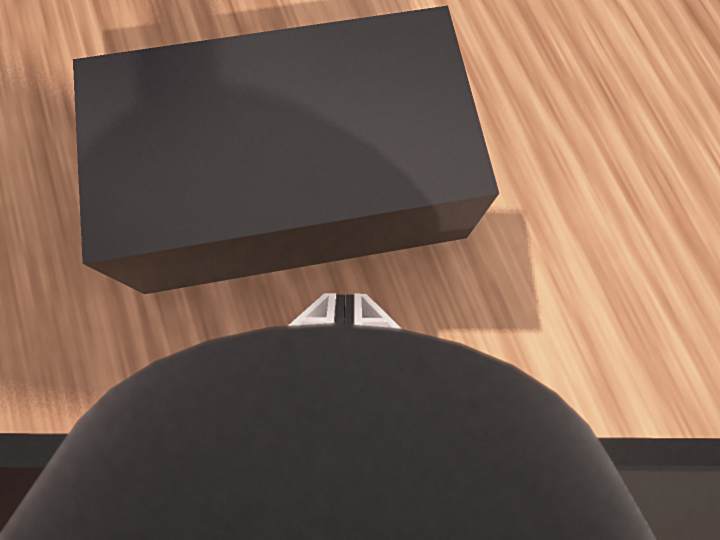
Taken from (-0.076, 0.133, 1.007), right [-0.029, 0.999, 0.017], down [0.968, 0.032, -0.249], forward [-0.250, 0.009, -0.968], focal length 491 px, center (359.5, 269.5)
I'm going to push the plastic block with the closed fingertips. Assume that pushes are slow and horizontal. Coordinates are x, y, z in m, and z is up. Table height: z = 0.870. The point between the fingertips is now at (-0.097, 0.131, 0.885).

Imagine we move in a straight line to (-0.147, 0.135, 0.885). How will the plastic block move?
It slides, and turns counterclockwise by about 35° (seen from above).
